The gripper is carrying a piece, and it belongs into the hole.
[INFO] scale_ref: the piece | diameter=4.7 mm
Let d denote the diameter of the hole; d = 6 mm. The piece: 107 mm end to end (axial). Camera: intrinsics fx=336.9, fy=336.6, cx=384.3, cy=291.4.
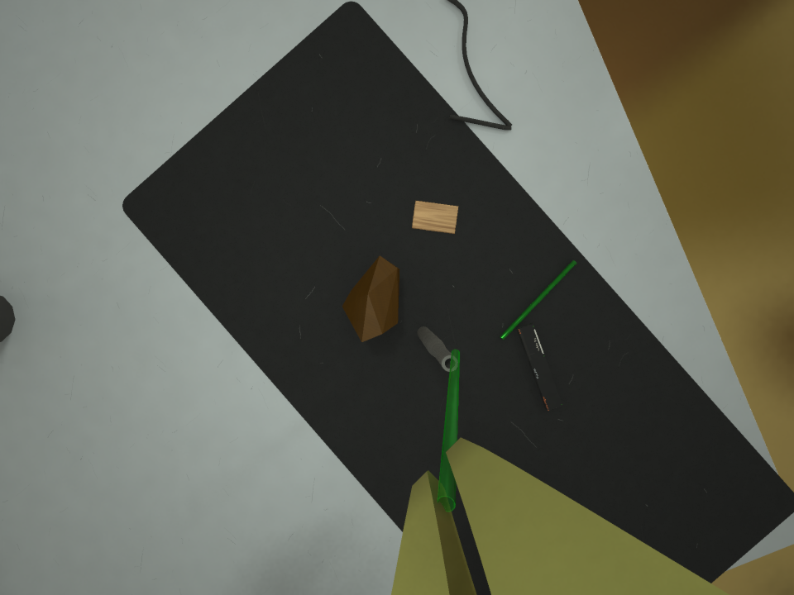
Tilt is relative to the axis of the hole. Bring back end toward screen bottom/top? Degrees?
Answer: Toward screen top, 11°
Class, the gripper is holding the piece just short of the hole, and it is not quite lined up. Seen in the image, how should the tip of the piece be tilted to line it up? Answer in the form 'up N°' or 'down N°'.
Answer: down 11°
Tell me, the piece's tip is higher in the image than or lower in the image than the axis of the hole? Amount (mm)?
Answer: higher, 7 mm
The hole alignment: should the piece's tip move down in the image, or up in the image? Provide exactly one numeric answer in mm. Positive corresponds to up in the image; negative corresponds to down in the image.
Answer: -7
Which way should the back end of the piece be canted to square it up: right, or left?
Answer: It should be canted right.
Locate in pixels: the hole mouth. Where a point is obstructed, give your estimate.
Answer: (450, 363)
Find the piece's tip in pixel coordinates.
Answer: (455, 353)
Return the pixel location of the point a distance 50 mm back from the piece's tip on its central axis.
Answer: (452, 396)
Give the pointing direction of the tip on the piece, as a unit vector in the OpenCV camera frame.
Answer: [0.22, -0.19, 0.96]
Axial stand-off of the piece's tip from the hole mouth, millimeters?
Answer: 6 mm
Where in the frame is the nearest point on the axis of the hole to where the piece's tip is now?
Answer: (451, 365)
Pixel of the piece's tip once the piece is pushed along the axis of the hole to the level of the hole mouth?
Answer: (453, 351)
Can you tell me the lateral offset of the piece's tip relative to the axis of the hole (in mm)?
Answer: 7 mm
